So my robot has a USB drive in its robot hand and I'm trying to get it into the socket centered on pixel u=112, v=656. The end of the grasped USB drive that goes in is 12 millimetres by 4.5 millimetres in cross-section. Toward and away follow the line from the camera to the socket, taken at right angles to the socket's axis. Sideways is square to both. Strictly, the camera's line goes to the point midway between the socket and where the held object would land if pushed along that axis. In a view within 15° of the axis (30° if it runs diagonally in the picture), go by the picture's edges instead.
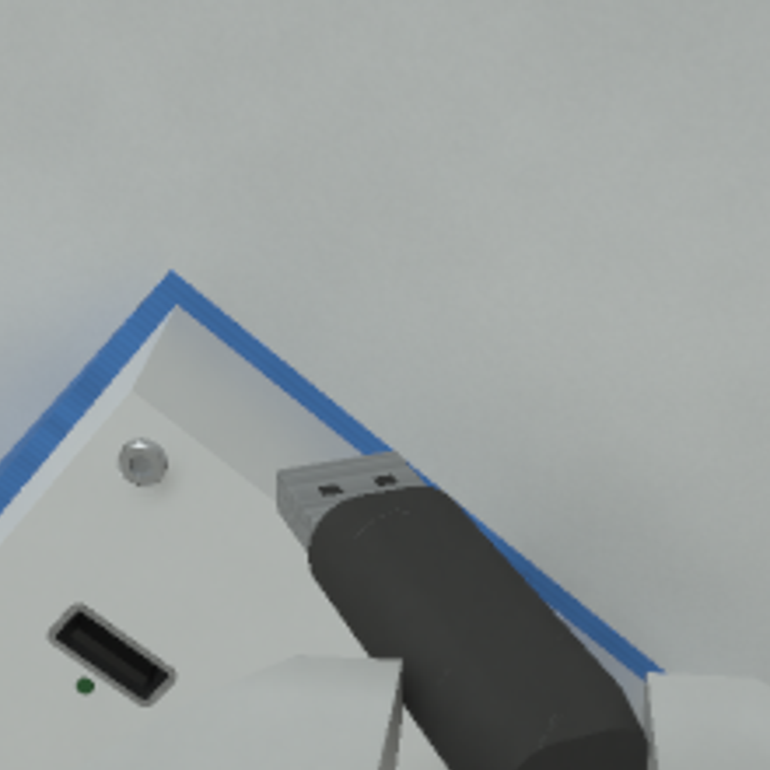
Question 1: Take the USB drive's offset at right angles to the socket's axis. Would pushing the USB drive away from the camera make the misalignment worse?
No
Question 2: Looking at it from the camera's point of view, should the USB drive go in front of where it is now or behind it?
behind
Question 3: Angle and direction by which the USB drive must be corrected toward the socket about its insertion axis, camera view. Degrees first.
40° clockwise
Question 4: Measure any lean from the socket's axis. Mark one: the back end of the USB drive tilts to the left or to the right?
right
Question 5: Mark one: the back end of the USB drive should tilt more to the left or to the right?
left
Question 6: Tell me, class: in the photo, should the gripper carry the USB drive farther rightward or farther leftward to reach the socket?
It should carry it farther leftward.
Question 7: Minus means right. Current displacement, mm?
-15.3 mm
